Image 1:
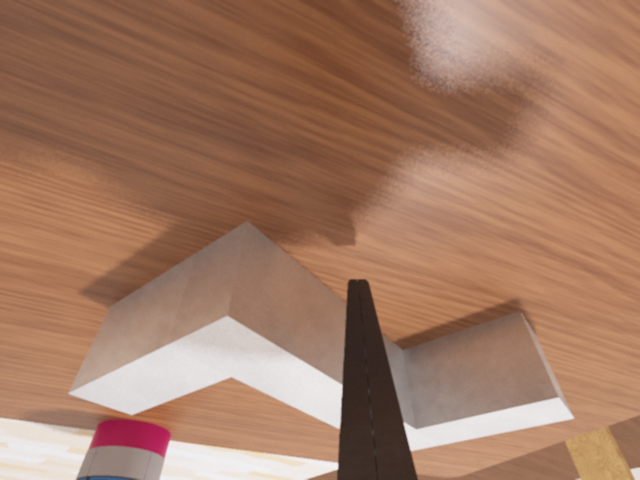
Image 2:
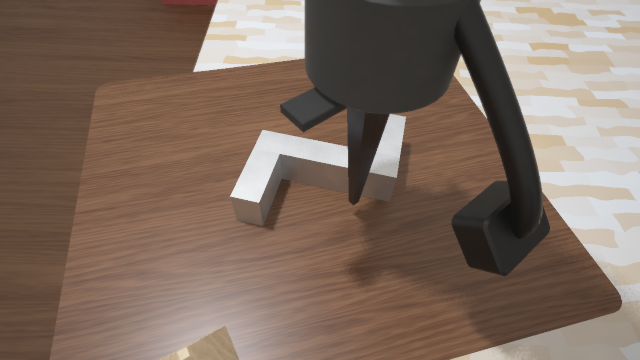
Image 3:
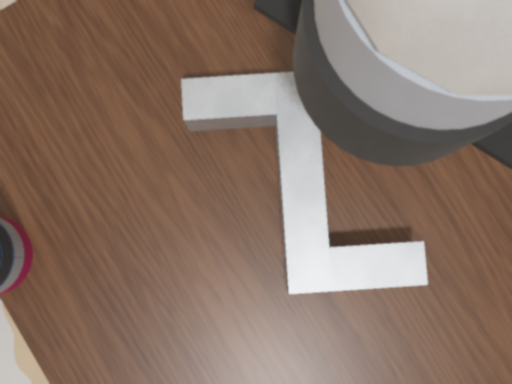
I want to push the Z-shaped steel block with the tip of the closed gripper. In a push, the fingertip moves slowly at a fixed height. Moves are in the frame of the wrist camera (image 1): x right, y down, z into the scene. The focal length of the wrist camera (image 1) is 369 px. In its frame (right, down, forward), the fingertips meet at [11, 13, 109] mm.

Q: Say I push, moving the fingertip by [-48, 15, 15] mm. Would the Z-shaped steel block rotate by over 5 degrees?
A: Yes.

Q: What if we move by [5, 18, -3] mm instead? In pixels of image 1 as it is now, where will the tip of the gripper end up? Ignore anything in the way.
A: [375, 348]

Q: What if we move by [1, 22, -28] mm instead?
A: [374, 399]

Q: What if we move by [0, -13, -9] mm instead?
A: [360, 239]

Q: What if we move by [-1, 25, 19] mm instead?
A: [349, 348]

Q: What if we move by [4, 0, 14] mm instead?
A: [364, 278]
